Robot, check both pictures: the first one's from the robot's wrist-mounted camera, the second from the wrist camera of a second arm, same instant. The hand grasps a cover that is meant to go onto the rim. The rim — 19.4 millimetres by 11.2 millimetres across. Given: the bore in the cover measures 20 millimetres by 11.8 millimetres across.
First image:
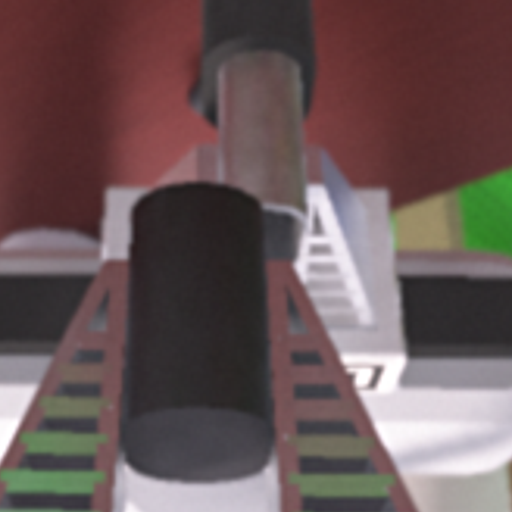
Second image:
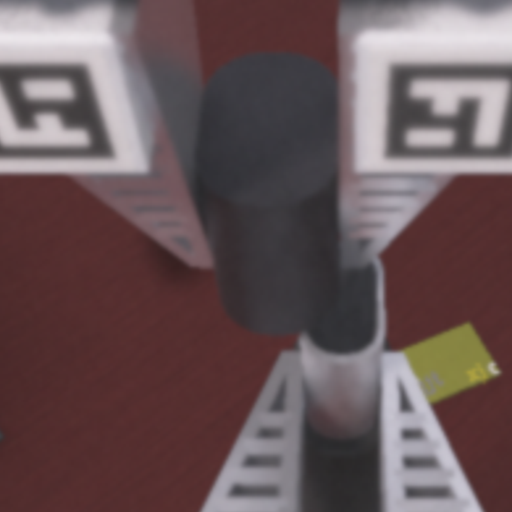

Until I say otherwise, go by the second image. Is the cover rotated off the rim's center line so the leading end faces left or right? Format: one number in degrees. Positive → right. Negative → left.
-0.3
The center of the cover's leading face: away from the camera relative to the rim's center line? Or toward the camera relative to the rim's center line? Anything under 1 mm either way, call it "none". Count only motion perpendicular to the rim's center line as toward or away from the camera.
away
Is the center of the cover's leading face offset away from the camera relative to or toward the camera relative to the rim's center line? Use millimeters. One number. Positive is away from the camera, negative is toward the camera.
5.9
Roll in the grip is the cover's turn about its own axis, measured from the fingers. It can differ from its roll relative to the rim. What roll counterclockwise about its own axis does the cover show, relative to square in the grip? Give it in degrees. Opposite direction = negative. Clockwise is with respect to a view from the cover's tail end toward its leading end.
0.0
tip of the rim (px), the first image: (263, 242)
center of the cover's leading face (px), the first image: (197, 232)
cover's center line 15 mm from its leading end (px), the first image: (197, 345)
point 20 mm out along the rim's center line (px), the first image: (268, 392)
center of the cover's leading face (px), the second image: (280, 260)
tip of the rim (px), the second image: (342, 299)
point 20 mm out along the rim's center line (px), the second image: (342, 209)
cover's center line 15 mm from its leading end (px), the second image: (275, 190)
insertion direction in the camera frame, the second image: [0.01, 0.60, 0.80]
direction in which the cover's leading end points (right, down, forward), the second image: [0.01, 0.62, 0.79]
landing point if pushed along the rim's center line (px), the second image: (281, 266)
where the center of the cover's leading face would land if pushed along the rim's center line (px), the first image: (197, 221)
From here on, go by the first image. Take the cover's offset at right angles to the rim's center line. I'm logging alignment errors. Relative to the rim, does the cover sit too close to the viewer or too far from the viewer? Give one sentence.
It sits too close to the viewer.
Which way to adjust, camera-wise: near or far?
Far.
